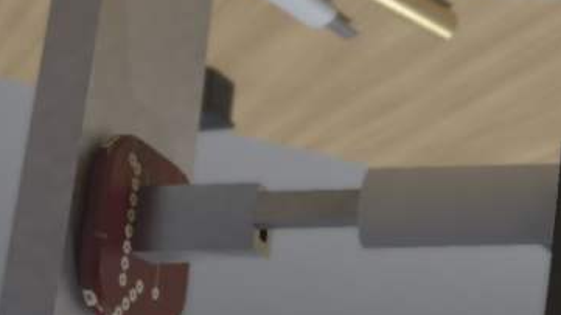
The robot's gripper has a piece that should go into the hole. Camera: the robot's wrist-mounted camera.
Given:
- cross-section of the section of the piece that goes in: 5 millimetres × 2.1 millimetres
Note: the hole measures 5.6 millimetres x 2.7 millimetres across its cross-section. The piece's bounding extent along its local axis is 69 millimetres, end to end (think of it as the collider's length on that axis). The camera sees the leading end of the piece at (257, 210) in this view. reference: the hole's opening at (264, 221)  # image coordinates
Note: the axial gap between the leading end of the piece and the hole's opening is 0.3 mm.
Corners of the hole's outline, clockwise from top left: (262, 198), (269, 204), (266, 244), (259, 239)
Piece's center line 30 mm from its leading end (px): (489, 204)
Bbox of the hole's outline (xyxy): [259, 198, 269, 244]
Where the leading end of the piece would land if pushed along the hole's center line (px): (255, 210)
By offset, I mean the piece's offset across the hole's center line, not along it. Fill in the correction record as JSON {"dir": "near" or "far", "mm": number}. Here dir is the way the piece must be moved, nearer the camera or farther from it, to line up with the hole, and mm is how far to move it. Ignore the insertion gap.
{"dir": "far", "mm": 3.1}
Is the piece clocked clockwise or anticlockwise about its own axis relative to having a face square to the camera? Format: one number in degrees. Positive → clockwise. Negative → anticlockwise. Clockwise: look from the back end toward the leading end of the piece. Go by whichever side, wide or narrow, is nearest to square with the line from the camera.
35.4
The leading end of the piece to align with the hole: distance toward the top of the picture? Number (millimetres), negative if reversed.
-1.5
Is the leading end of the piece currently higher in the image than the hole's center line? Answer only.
Yes
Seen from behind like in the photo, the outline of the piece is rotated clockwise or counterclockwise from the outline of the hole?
clockwise
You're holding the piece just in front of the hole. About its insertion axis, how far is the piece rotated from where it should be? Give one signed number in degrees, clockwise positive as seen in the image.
+17.7°
